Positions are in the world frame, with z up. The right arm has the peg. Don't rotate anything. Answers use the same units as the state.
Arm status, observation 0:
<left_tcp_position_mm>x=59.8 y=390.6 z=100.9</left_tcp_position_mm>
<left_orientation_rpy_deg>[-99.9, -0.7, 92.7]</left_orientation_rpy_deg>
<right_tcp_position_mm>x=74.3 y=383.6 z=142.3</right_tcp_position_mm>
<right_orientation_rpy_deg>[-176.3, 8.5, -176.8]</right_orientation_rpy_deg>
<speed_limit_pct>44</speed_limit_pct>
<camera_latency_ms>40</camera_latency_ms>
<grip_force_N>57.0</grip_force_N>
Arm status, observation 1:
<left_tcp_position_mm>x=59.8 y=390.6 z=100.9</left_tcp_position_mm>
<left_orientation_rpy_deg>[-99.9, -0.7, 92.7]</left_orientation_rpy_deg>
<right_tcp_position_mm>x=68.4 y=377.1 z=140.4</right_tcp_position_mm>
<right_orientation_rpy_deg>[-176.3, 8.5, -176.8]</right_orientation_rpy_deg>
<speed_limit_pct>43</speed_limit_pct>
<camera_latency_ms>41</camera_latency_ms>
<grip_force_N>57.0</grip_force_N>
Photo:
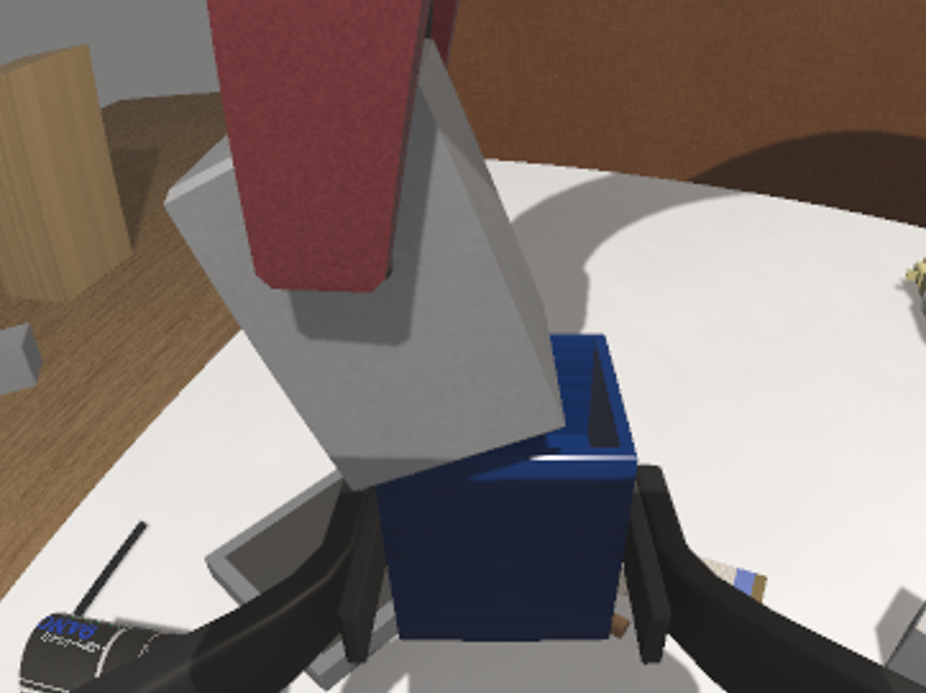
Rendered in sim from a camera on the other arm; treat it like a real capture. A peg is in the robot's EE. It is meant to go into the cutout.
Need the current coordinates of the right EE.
x=68.4 y=377.1 z=140.4

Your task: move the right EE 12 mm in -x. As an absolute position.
x=56.4 y=377.1 z=140.4

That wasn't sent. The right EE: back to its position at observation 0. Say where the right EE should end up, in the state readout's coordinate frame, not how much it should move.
x=74.3 y=383.6 z=142.3
